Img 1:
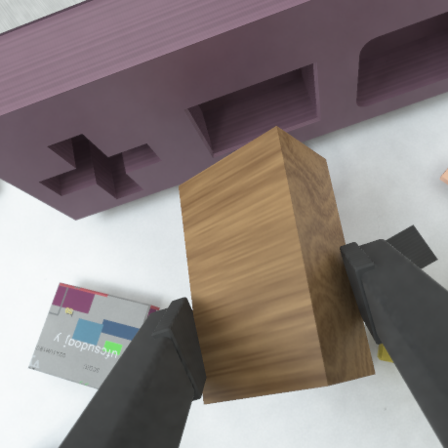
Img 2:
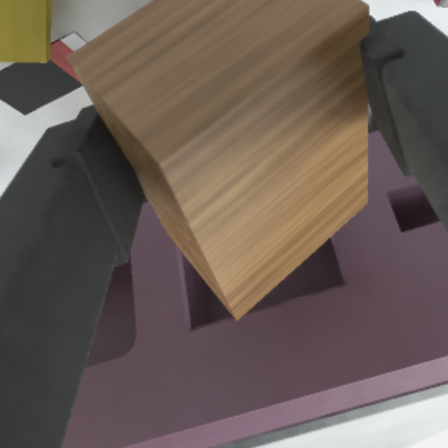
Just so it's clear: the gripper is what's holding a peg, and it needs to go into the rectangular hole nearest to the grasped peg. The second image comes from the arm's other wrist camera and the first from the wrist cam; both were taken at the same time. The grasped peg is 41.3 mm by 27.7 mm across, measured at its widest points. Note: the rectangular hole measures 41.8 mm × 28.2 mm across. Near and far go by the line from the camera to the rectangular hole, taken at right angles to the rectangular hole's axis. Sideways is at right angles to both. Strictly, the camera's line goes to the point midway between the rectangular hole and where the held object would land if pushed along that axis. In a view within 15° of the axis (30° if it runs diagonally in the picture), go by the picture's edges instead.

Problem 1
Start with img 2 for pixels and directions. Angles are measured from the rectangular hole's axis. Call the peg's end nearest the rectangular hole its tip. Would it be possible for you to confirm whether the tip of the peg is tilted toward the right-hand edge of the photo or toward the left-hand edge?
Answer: It is tilted toward the left-hand edge.
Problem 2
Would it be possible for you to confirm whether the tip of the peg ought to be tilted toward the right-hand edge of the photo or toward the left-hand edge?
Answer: It ought to be tilted toward the right-hand edge.
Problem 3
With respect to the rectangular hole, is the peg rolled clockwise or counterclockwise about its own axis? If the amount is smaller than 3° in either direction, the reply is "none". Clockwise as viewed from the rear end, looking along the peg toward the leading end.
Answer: counterclockwise
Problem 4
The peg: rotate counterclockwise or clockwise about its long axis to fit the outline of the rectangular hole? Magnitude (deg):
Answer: 28° clockwise
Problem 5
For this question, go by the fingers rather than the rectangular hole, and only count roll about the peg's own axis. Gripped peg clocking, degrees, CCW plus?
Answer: +28°
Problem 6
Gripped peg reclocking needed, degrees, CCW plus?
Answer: -28°
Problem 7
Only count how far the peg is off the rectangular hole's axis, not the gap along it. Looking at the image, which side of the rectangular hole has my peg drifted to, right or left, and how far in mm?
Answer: Right, 7.2 mm
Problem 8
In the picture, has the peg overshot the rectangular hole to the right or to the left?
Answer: It has overshot to the right.
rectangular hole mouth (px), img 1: x=258, y=115
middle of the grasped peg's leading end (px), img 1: x=252, y=172
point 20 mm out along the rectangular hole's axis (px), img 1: x=274, y=164
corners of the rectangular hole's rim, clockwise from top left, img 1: x=187, y=110, x=314, y=65, x=318, y=119, x=214, y=155
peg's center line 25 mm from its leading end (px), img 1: x=264, y=243
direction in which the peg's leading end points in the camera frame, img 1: [-0.17, -0.95, 0.26]
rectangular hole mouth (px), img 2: x=255, y=253
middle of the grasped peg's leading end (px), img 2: x=266, y=219
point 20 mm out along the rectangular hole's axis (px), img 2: x=236, y=224
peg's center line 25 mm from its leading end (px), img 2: x=253, y=168
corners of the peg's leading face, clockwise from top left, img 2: x=167, y=234, x=291, y=134, x=367, y=203, x=236, y=321
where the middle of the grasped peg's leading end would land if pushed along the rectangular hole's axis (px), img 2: x=284, y=250
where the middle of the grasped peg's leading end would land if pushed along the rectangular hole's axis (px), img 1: x=236, y=120
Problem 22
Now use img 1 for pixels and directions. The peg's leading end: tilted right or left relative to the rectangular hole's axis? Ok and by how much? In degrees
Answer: 7° right
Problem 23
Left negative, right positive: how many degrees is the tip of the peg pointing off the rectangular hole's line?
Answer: 7°
